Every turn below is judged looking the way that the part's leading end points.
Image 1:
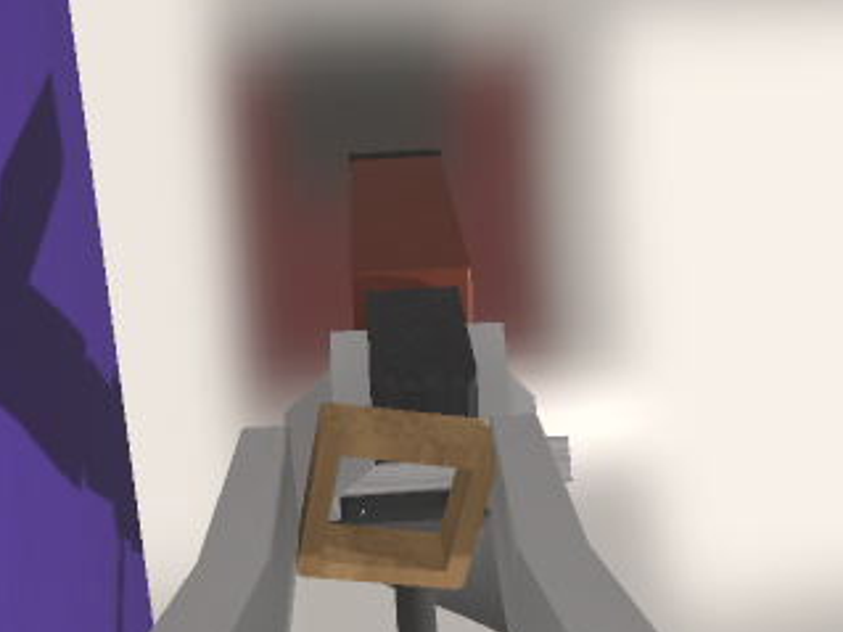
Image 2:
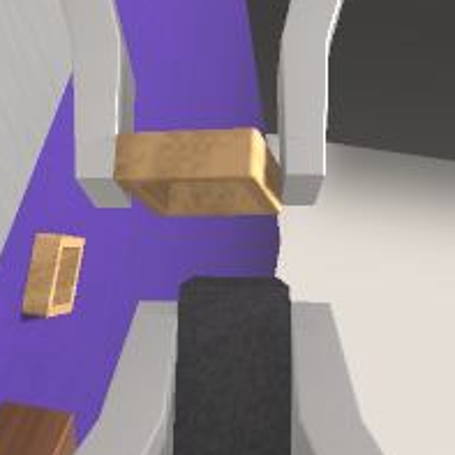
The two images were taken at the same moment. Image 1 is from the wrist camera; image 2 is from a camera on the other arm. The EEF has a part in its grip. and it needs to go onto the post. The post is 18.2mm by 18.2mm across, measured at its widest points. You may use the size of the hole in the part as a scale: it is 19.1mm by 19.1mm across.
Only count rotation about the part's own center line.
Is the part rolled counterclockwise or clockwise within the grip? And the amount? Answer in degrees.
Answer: clockwise, 13°
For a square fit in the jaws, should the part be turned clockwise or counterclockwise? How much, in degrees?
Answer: counterclockwise, 13°
